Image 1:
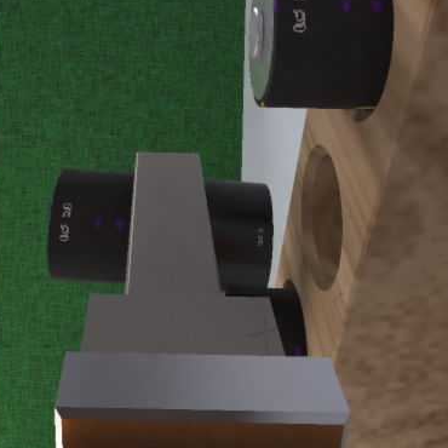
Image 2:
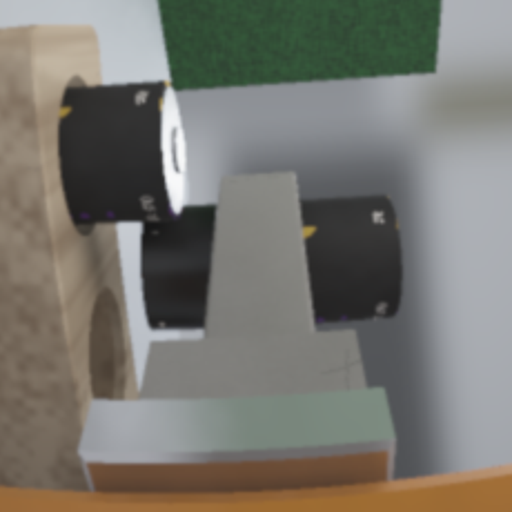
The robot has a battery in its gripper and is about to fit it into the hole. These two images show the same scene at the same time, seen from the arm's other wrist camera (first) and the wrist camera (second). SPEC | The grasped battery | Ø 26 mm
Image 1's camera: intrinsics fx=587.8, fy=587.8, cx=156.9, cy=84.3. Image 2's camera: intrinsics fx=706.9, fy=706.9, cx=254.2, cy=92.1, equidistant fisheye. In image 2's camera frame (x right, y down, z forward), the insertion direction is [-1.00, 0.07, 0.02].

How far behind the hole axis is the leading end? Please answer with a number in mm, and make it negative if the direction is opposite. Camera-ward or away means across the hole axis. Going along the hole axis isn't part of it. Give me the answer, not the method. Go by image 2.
2.5

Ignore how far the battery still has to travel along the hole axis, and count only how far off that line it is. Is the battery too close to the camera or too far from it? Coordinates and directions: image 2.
Too far

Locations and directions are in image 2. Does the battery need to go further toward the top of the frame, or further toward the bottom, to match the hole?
Further toward the bottom

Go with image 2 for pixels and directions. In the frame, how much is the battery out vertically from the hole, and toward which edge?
18.6 mm, toward the top edge

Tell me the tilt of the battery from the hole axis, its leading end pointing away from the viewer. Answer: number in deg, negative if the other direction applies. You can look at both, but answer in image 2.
-3

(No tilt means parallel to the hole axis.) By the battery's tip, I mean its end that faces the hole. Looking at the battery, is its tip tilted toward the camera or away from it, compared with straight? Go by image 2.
toward
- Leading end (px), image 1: [264, 237]
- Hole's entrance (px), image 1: [319, 215]
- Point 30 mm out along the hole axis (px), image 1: [178, 212]
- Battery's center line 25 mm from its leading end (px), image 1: [160, 230]
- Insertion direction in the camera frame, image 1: [1.00, 0.02, 0.01]
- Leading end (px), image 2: [148, 268]
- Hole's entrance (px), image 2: [109, 359]
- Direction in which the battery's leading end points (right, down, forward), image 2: [-1.00, 0.05, -0.03]
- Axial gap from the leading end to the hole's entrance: 8.5 mm
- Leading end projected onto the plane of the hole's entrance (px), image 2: [108, 270]
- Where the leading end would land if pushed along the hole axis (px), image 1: [299, 238]
